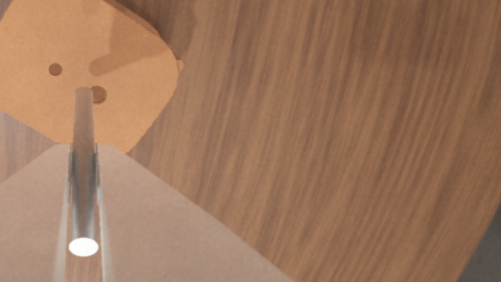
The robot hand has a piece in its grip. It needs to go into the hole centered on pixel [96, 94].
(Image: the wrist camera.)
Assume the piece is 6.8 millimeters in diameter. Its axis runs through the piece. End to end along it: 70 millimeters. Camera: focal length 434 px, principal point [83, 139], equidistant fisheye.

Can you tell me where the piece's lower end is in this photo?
[83, 94]
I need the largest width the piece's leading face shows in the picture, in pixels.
19 px
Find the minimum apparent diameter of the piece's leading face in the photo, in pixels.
16 px
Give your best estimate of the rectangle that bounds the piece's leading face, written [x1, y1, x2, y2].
[74, 86, 92, 102]
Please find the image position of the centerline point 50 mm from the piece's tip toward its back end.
[83, 190]
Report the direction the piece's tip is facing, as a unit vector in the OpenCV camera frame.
[0.00, -0.61, 0.79]
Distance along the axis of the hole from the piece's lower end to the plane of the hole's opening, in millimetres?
15.4 mm
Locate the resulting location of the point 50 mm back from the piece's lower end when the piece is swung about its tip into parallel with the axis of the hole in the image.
[82, 157]
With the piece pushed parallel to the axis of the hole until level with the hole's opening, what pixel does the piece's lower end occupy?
[83, 81]
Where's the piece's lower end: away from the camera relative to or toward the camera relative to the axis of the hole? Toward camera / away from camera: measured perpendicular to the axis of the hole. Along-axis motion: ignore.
toward
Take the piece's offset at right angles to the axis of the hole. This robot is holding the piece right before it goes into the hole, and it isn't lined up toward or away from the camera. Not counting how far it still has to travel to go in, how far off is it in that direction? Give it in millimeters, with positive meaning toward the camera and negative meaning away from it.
+5.7 mm
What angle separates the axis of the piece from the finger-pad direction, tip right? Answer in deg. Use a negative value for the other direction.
0.0
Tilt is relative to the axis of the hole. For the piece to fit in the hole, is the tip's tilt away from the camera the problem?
No
